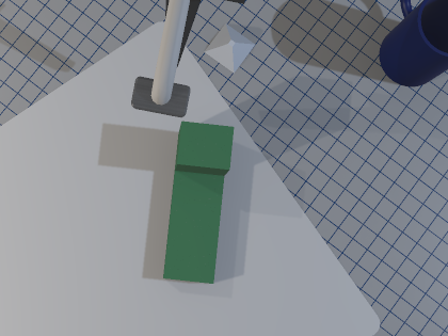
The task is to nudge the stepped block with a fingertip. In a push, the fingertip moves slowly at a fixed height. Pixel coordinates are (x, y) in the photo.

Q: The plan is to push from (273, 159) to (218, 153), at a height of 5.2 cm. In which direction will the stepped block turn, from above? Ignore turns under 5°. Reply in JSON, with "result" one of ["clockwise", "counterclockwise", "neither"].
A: {"result": "counterclockwise"}
